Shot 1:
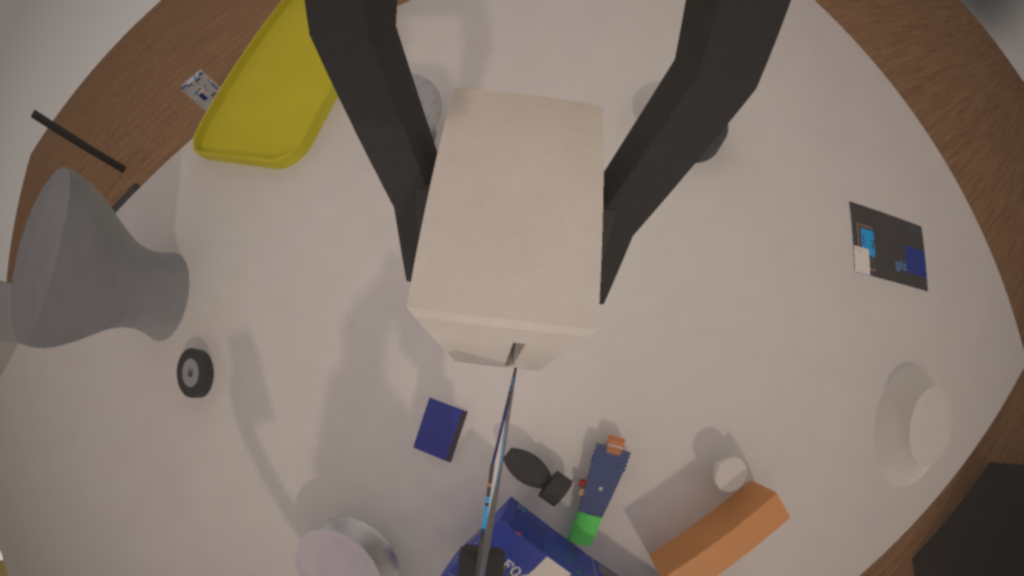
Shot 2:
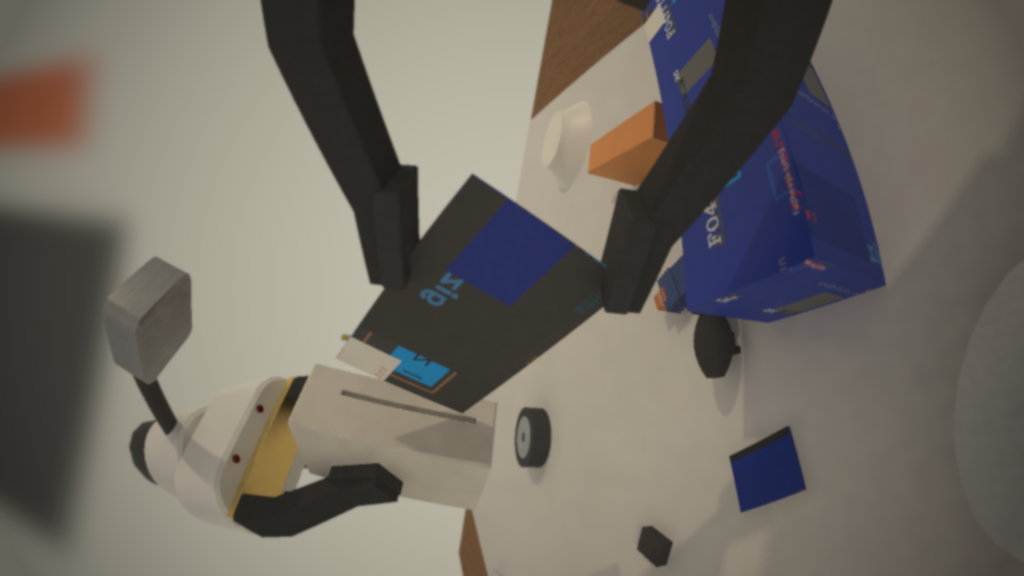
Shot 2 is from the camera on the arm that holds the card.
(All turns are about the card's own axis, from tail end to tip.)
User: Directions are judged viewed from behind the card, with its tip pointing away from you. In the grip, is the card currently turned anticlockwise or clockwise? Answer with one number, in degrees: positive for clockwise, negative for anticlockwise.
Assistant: -4.5
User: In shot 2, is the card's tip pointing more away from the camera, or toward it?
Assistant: Away
